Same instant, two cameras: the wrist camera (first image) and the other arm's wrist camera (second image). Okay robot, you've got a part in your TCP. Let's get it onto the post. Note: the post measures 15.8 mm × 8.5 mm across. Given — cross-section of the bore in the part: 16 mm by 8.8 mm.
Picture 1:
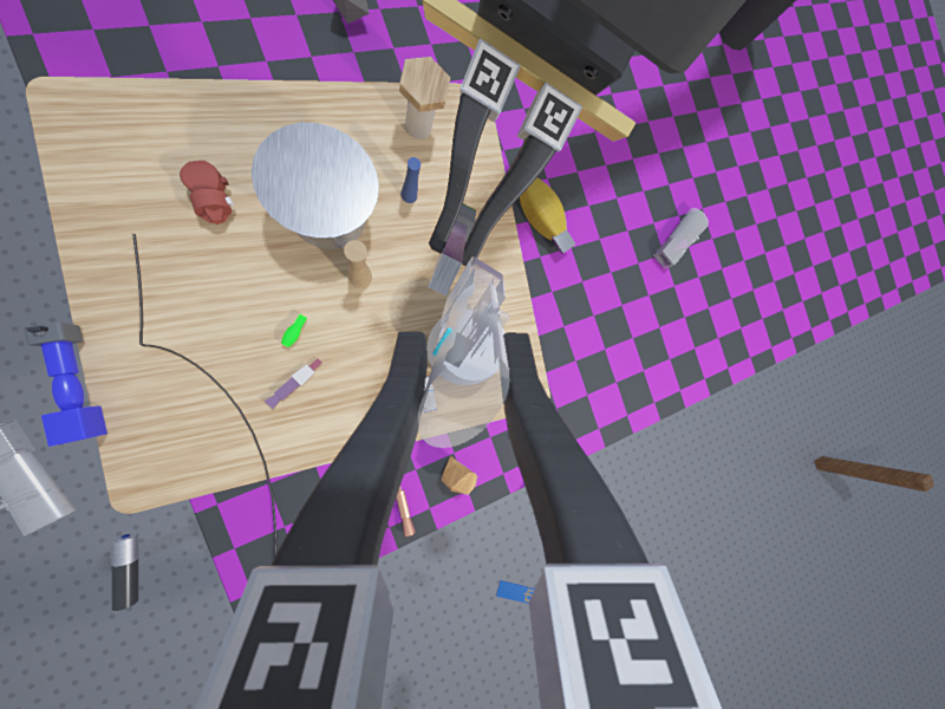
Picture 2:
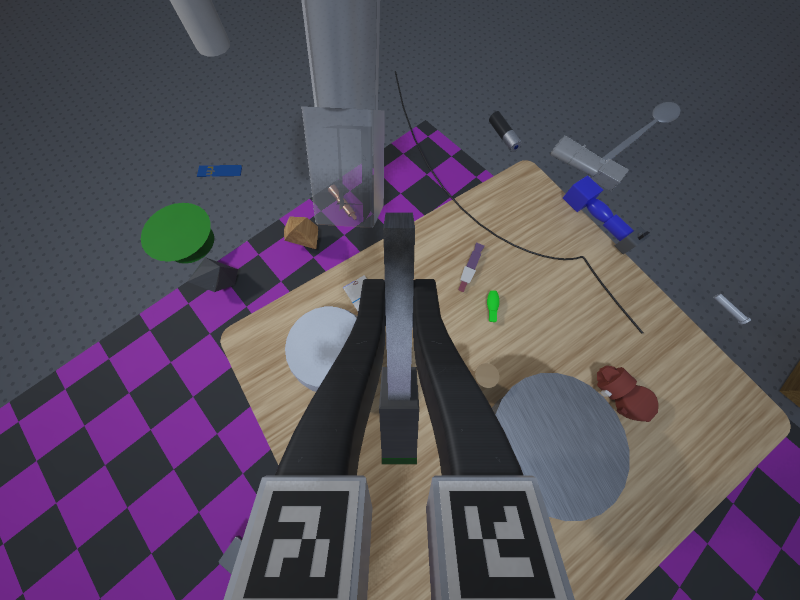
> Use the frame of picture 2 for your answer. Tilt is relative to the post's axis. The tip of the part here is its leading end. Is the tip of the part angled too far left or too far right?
Too far left

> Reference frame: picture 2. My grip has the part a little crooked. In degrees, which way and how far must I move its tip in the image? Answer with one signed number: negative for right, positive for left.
-2.1°

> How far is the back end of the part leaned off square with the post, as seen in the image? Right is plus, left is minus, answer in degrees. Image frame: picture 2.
2.1°

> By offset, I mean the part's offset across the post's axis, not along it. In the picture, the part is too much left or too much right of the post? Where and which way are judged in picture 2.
Too much left

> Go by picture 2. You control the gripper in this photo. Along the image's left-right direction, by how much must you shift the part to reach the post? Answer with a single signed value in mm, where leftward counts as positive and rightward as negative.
-13 mm
